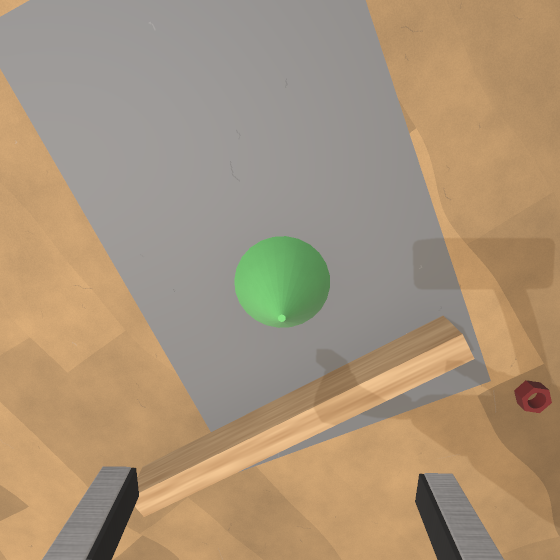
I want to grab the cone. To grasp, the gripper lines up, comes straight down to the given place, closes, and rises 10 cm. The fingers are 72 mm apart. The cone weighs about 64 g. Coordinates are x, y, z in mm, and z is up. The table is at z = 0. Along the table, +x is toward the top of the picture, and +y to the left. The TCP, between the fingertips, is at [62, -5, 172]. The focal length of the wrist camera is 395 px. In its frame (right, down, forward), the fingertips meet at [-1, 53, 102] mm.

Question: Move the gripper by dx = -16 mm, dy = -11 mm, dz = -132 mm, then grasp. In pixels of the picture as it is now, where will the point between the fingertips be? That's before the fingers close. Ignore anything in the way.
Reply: [298, 331]

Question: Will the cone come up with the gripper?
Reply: No.

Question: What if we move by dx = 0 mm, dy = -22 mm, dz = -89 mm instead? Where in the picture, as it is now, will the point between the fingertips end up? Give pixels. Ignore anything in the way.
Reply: [326, 337]

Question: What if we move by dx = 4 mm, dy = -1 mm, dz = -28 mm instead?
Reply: [282, 406]

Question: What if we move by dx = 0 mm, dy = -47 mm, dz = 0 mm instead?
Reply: [460, 485]

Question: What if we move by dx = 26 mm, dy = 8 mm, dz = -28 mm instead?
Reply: [253, 346]

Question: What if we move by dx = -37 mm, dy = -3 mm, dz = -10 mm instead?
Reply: [287, 554]

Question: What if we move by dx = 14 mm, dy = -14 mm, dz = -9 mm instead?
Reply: [329, 417]

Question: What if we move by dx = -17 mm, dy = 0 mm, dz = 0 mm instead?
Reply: [277, 534]
